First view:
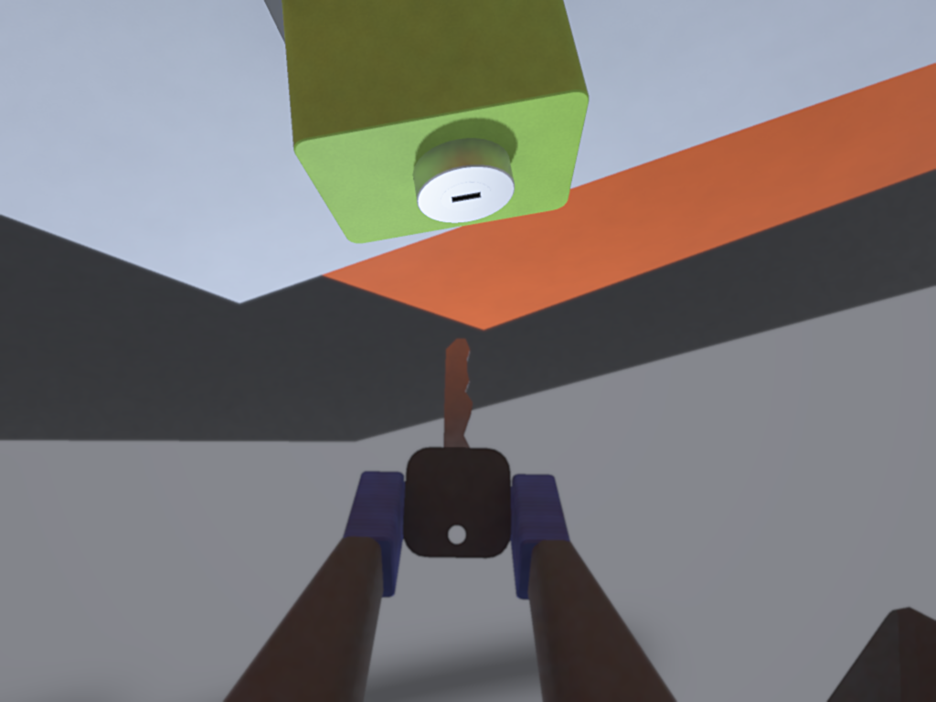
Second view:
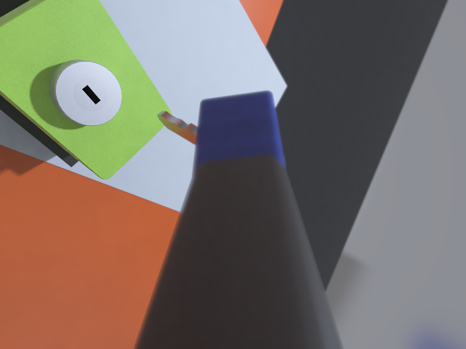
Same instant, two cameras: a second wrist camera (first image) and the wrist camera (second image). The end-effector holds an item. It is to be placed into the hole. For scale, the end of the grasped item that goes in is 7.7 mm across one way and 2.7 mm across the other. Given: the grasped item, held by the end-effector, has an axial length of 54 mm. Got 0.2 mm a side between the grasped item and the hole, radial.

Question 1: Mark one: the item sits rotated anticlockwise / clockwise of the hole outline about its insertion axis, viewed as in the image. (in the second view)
clockwise
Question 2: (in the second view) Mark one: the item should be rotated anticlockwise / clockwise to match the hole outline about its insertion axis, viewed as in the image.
anticlockwise
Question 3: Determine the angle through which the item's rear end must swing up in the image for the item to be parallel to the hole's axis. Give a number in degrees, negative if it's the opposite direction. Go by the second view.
7.8
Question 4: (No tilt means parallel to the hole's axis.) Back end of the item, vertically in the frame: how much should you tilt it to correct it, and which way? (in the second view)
7.8°, up
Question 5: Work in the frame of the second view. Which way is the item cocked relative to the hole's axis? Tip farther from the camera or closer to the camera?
Closer
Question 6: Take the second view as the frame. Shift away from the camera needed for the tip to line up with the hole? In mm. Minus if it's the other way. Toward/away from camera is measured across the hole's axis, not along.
-10.1
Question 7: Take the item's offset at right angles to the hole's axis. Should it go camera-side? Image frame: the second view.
Yes.
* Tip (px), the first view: [461, 340]
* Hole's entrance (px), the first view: [466, 197]
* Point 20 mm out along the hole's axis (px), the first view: [478, 263]
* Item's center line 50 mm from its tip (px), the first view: [456, 541]
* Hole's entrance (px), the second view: [91, 94]
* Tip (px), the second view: [160, 115]
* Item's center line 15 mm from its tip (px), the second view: [187, 130]
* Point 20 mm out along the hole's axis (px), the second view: [112, 101]
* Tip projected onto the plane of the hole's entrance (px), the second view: [115, 100]
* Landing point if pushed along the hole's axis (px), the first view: [440, 214]
